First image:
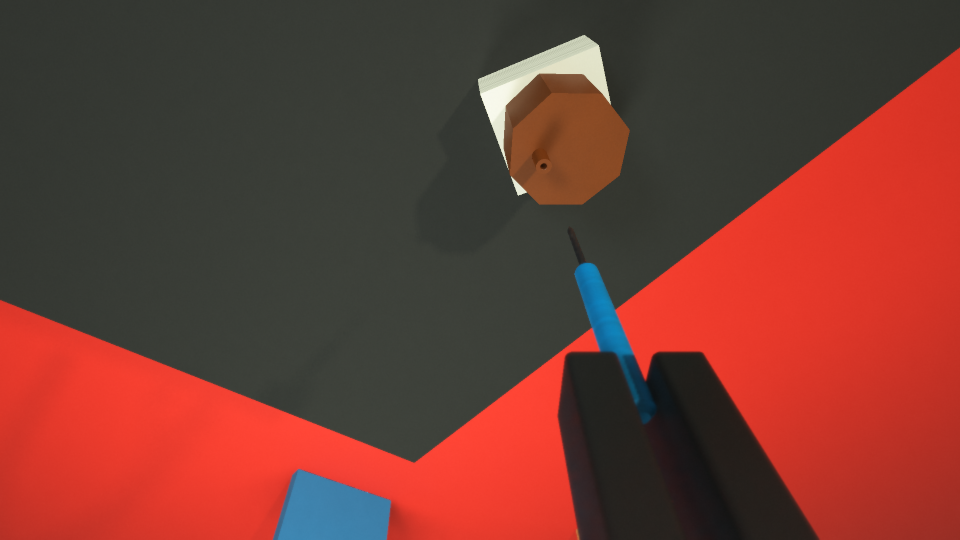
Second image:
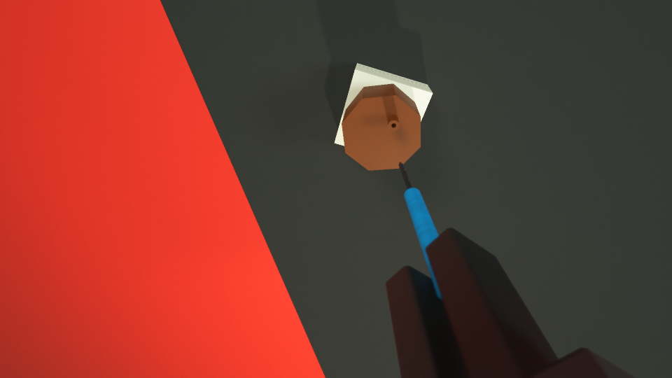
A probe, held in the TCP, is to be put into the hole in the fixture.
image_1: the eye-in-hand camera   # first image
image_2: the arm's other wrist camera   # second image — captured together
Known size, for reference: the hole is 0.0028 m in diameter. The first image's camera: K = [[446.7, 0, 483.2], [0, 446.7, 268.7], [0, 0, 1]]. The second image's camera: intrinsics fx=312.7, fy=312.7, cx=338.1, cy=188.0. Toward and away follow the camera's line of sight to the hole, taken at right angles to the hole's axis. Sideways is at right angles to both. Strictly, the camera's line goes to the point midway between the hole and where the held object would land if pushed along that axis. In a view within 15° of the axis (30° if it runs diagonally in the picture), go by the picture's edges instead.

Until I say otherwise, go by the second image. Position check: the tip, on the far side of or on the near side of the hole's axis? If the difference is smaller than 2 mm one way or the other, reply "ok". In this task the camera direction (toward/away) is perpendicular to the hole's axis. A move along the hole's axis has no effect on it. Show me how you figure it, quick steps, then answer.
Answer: The second image: tip at [399, 162], hole at [393, 125]
The first image: tip at [568, 226], hole at [543, 166]
Let g be the gap along the axis, d the offset away from the second image's camera, and s the offset to the right in the second image
s ≈ 0.5 mm
In the second image it looks 18.1 mm out along the axis: 0.33 g + 0.94 d = 18.1
In the first image it looks 22.4 mm out along the axis: 0.43 g - 0.37 d - 0.82 s = 22.4
Solving: g = 53.5 mm, d = 0.5 mm
Final answer: ok
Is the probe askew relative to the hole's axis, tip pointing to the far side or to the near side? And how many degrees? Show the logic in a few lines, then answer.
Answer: Tip at [399, 162]
50 mm back along its center line: [422, 223]
If it were straight, that would be at [408, 221]
The difference has a component of 3.7 px to the far side
At about 2.24 px/mm, that's 3.7 / 2.24 = 1.7 mm
Its rear end leans asin(1.7 / 50) = 2° that way, so its tip points to the near side
Final answer: Near side, 2°
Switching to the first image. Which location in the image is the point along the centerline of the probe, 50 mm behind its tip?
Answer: [601, 312]
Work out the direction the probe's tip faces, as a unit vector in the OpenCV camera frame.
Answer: [0.00, -0.51, 0.86]
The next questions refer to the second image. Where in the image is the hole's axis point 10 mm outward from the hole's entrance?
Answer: [394, 131]
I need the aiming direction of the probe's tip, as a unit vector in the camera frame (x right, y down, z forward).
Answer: [0.00, -0.51, 0.86]
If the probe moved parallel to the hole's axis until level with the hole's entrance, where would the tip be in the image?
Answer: [394, 126]
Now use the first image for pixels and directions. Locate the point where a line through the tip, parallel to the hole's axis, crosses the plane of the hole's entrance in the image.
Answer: [544, 164]
